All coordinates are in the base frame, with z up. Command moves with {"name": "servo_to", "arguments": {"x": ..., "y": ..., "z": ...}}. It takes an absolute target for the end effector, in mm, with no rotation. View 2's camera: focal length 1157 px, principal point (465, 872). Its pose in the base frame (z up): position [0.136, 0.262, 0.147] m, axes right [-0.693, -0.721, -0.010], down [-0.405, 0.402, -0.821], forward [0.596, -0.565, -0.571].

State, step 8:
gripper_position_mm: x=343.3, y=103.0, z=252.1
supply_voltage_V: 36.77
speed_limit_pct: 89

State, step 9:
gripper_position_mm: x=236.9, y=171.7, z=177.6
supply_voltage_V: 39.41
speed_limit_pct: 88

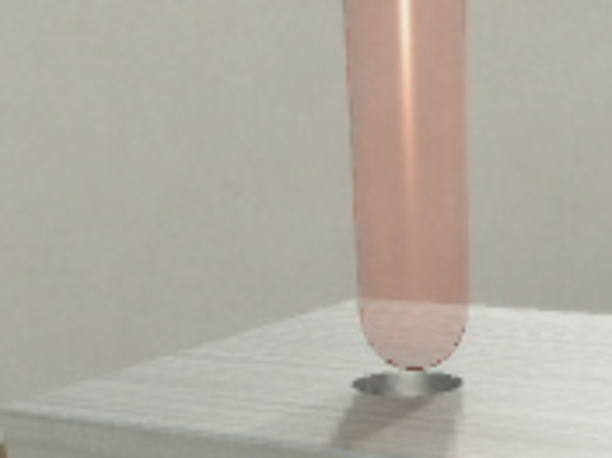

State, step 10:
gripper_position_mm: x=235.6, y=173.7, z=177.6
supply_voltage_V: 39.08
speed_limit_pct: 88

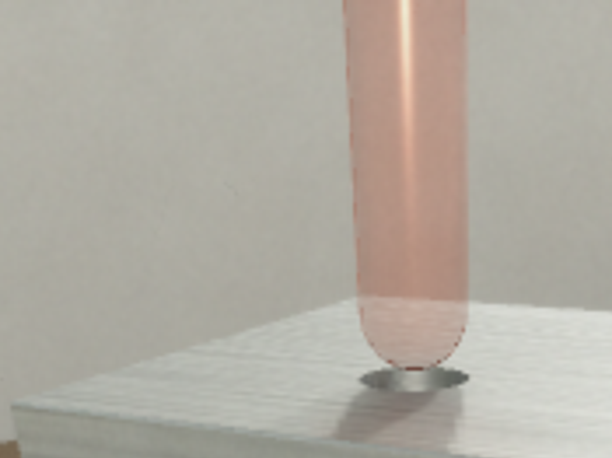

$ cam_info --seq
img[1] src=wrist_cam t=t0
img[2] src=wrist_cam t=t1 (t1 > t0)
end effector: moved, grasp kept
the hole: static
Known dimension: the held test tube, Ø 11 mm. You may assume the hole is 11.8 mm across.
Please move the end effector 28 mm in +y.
{"name": "servo_to", "arguments": {"x": 235.6, "y": 201.7, "z": 177.6}}

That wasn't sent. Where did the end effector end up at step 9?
x=236.9, y=171.7, z=177.6
